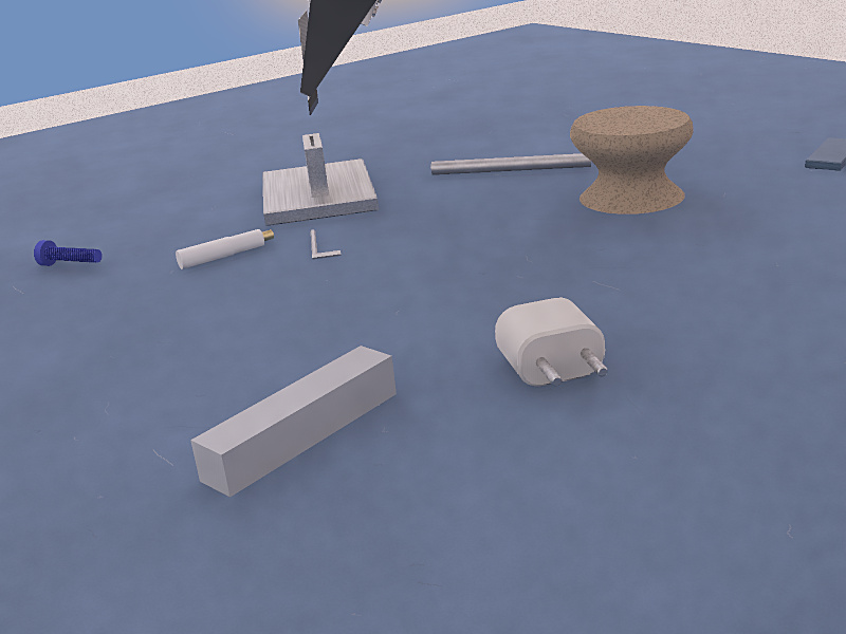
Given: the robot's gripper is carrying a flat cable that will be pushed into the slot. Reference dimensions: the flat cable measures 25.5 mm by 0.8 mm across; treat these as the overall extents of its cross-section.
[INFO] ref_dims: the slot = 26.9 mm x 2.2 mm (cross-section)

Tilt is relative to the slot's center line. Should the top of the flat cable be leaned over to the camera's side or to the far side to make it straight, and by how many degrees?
To the far side, 5 degrees.
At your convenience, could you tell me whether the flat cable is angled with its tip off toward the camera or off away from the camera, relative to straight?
Away
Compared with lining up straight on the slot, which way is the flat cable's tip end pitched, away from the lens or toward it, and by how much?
Away from the lens, 5°
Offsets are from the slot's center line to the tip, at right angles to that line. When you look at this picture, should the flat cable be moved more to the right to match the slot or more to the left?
left
